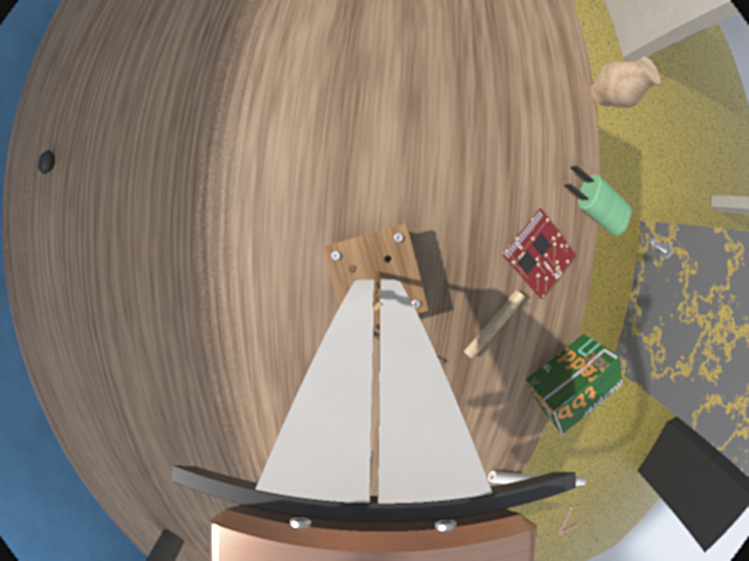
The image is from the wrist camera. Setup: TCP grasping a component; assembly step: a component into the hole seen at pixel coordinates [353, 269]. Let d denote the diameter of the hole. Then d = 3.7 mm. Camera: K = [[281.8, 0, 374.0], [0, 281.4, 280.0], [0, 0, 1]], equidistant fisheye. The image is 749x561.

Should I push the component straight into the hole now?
No. Shift the component 11 mm left and 2 mm toward the top of the picture. Then push it straight in.
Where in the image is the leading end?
[376, 274]
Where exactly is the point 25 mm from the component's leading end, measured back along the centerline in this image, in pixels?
[377, 285]
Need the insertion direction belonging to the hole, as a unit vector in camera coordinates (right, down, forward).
[0.01, -0.20, 0.98]
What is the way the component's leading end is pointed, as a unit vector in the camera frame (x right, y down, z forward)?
[0.00, -0.20, 0.98]
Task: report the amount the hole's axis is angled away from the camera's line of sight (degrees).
10
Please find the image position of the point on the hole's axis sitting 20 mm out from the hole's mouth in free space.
[349, 276]
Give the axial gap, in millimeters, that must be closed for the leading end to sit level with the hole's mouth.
Unclear from nearly end-on: about 0 to 13 mm. A side view would settle it.
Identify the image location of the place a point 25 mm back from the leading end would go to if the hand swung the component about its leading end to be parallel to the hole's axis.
[376, 285]
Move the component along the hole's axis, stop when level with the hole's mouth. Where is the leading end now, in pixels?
[376, 273]
